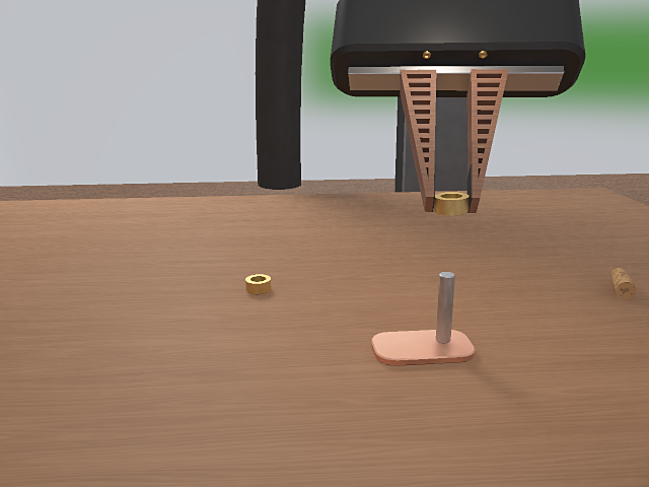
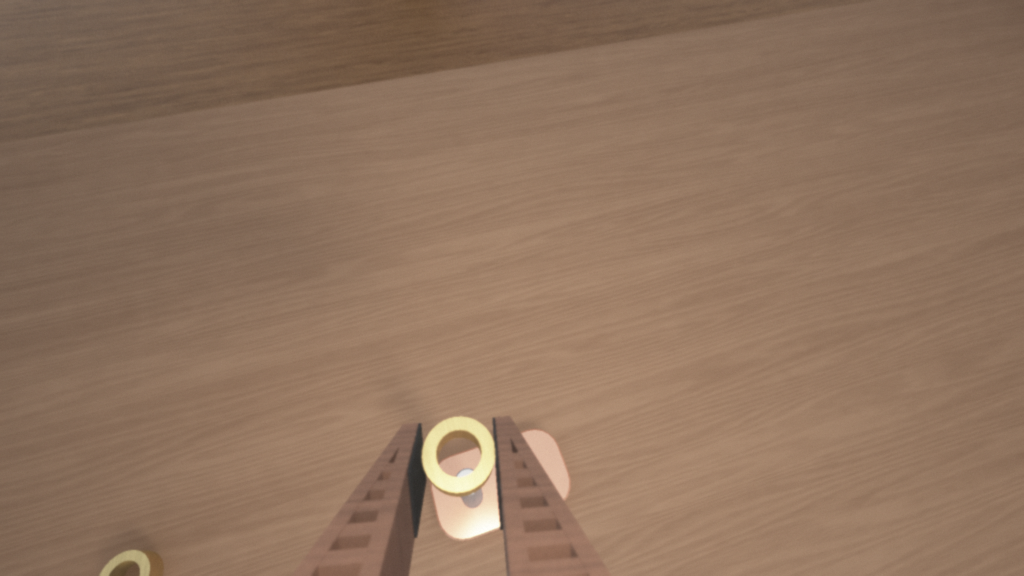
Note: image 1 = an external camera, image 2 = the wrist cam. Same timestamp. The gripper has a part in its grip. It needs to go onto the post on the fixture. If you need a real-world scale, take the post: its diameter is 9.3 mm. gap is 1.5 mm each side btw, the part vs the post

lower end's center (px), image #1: (451, 211)
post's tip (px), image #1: (447, 274)
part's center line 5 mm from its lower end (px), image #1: (451, 203)
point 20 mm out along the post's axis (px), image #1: (449, 242)
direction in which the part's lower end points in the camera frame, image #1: [0.05, 0.95, 0.31]
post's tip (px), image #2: (467, 481)
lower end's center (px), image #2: (459, 459)
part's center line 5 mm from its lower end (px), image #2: (459, 456)
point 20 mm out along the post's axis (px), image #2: (463, 471)
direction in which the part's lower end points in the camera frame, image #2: [-0.06, 0.52, 0.85]
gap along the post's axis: 39.1 mm
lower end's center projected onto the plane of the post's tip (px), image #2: (467, 481)
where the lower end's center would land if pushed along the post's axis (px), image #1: (447, 274)
